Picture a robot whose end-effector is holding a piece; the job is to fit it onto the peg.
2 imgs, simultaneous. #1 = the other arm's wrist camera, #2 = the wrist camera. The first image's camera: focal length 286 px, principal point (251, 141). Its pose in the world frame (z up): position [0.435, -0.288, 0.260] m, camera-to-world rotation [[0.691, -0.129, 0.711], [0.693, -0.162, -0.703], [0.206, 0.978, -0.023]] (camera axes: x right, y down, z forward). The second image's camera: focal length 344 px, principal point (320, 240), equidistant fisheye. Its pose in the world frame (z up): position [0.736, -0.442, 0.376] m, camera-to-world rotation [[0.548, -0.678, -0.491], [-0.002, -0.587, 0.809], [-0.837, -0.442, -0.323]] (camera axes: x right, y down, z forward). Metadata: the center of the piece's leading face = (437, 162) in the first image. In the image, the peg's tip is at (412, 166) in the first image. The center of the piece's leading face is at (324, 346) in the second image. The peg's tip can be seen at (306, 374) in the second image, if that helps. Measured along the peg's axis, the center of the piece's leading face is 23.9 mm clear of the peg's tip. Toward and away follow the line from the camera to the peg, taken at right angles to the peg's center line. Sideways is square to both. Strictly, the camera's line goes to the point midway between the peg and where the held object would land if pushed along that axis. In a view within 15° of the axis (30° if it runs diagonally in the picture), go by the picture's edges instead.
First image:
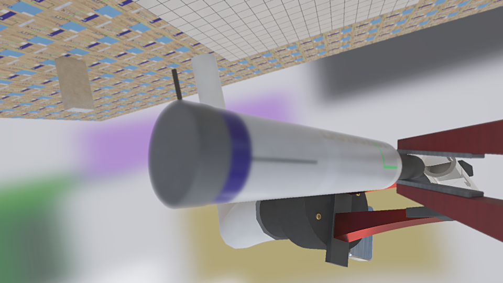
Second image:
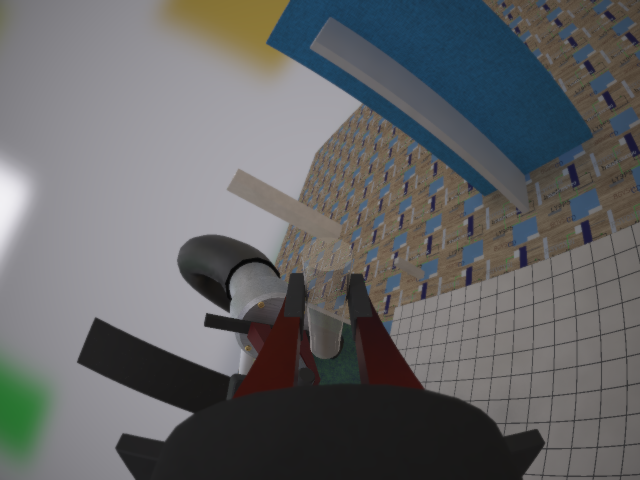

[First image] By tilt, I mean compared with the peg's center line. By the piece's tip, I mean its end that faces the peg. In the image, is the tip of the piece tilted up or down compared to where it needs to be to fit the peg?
up
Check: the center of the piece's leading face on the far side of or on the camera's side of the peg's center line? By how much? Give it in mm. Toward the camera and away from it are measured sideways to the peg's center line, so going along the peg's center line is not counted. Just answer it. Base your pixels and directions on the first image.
Camera's side, 5 mm
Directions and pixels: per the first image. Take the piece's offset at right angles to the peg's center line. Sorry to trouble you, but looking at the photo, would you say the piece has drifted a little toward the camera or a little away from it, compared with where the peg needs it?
toward
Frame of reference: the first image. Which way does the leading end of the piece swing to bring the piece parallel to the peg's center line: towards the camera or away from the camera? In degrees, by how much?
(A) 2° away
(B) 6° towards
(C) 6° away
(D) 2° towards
D
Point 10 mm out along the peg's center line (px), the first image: (418, 167)
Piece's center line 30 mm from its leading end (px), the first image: (451, 182)
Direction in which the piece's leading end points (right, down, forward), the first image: [-0.67, -0.43, -0.61]
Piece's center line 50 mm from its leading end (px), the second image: (326, 284)
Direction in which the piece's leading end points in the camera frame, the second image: [-0.01, 0.79, 0.61]
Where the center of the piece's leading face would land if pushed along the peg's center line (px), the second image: (310, 368)
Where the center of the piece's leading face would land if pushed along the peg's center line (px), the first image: (423, 161)
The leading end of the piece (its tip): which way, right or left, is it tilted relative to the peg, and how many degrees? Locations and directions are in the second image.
Right, 17°
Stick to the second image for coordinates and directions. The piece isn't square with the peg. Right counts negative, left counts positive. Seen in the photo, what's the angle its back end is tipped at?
17°
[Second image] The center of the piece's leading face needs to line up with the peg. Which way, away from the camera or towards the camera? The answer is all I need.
Towards
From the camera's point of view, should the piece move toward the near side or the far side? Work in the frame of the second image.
Toward the near side.
